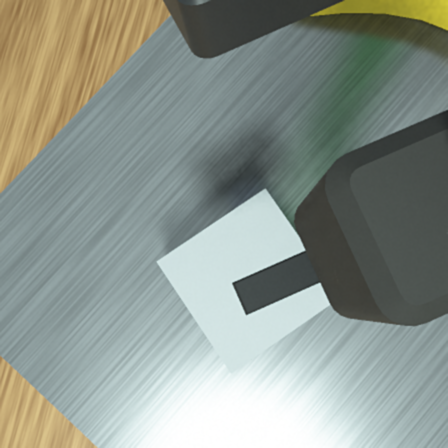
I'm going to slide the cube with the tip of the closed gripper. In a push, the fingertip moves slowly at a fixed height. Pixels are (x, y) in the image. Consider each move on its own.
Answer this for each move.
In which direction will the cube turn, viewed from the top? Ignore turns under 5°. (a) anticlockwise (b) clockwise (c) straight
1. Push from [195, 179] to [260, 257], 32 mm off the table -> b
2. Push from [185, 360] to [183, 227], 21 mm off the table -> b
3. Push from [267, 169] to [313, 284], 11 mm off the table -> b
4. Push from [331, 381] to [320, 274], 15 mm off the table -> a
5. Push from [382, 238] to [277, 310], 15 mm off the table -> b
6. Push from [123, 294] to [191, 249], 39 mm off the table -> b
